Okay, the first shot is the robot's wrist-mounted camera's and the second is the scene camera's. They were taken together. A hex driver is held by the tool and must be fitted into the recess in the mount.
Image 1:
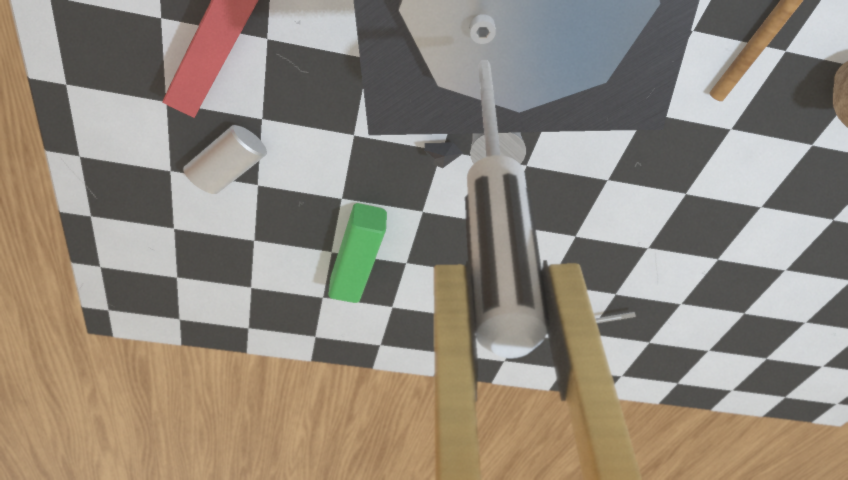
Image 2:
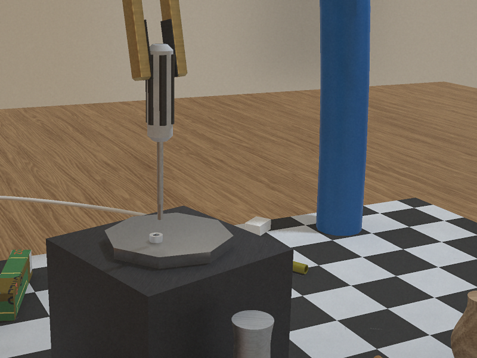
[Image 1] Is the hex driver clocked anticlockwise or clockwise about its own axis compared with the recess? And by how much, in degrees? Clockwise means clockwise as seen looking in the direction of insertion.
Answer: clockwise, 1 deg
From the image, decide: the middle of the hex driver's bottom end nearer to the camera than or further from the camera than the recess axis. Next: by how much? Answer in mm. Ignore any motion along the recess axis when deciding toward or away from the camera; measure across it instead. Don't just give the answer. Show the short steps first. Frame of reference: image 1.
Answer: Image 1: tip at (484, 64), recess at (482, 32)
Image 2: tip at (160, 219), recess at (156, 234)
Let g be the gap along the axis, d the offset away from image 1's camera, and s the offset to the right in image 1
s ≈ -0.5 mm
In image 1 it looks 9.2 mm out along the axis: 0.52 g + 0.85 d = 9.2
In image 2 it looks 8.8 mm out along the axis: 0.94 g - 0.25 d + 0.23 s = 8.8
Solving: g = 10.6 mm, d = 4.3 mm
Answer: further, 4.3 mm
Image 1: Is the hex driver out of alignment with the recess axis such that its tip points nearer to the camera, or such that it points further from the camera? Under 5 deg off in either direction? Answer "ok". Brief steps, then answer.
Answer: If it were straight, the hex driver would be seen about 34° from end-on
It's seen about 34° from end-on
Its rear end leans 34 - 34 = 0°
Answer: ok
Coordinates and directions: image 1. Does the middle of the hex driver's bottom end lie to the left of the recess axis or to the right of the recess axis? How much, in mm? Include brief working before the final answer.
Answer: Tip at (484, 64), recess at (482, 32)
Gap along the axis ≈ 10.6 mm
Pushed straight in, it lands at (482, 44)
Its miss has a component of 1.7 px to the left
Scale that way ≈ 3.23 px/mm
Offset = 1.7 / 3.23 = 0.5 mm
Answer: left, 0.5 mm
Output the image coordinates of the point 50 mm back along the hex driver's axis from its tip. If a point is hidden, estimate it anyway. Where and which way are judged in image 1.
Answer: (495, 175)
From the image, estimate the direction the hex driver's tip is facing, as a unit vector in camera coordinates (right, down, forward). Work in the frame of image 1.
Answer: [0.00, -0.74, 0.67]
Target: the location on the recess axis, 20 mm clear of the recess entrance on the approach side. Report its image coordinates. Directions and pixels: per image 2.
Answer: (155, 202)
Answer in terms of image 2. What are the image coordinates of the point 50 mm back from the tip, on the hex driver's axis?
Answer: (160, 136)
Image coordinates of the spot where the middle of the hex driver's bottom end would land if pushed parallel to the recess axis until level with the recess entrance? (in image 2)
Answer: (160, 236)
